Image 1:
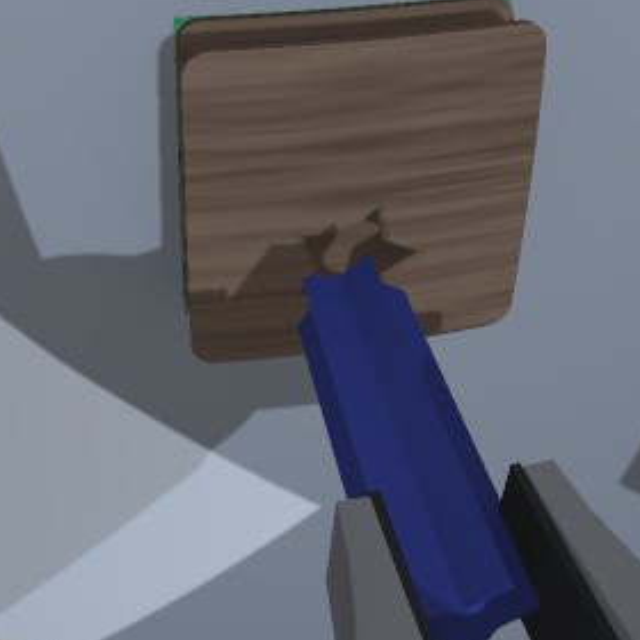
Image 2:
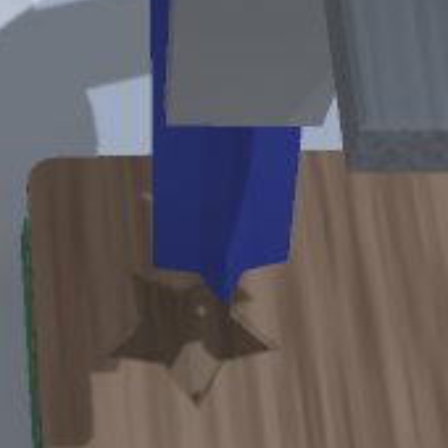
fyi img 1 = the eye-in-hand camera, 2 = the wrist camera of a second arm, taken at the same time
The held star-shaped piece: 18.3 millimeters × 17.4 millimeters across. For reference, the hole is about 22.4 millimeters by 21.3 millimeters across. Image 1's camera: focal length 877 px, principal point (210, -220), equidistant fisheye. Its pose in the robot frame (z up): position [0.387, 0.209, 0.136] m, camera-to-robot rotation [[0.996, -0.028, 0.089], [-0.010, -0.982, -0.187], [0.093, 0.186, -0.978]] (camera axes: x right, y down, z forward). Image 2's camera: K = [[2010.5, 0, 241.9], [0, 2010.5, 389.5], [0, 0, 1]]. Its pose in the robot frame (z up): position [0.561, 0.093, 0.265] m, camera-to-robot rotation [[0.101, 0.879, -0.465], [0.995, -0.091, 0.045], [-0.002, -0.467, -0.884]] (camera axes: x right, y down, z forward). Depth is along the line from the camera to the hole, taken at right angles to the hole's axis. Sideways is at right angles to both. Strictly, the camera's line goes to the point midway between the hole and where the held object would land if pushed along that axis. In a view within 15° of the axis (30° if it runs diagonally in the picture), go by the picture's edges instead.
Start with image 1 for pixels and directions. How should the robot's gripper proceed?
Tilt the held star-shaped piece's back end 4° toward the camera, pivoting on its tip. Move the held star-shaped piece 3 mm right and 5 mm away from the camera. Then slide it straight in.
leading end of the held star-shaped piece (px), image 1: (346, 297)
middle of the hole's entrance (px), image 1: (355, 263)
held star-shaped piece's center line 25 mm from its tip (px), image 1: (387, 406)
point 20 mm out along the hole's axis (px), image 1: (384, 333)
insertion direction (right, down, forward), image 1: [-0.09, -0.08, 0.99]
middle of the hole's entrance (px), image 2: (189, 326)
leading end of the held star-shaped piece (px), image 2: (218, 245)
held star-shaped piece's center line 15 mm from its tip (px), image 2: (221, 184)
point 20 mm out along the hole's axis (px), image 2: (200, 250)
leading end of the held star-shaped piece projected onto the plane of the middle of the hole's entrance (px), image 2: (210, 296)
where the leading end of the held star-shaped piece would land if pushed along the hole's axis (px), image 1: (329, 251)
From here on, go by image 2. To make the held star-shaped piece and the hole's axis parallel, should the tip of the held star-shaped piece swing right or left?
left
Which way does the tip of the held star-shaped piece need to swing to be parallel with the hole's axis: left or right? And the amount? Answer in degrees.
4° left
